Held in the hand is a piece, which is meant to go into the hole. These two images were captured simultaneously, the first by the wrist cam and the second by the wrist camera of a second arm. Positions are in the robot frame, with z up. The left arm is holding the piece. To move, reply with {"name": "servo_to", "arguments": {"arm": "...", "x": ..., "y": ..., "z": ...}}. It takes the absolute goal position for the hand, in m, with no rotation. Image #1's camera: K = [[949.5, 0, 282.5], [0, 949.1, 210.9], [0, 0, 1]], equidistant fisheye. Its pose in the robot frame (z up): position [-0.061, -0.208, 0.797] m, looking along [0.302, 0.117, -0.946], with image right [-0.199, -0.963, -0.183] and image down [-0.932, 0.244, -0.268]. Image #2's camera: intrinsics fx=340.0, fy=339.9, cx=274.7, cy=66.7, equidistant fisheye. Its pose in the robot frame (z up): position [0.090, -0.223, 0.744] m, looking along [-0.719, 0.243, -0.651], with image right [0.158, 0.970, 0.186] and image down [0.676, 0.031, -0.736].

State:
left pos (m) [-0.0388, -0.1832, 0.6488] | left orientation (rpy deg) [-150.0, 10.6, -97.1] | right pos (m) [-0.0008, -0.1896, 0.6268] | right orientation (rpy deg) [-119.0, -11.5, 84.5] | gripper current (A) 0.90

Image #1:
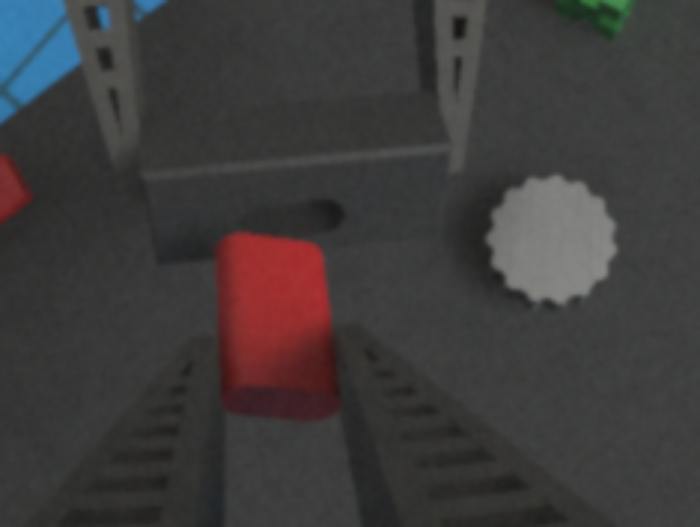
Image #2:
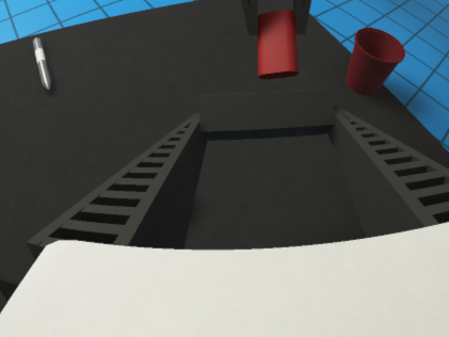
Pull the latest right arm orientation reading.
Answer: [-119.0, -11.5, 84.5]

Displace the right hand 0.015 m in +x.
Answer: {"name": "servo_to", "arguments": {"arm": "right", "x": 0.0142, "y": -0.1896, "z": 0.6268}}
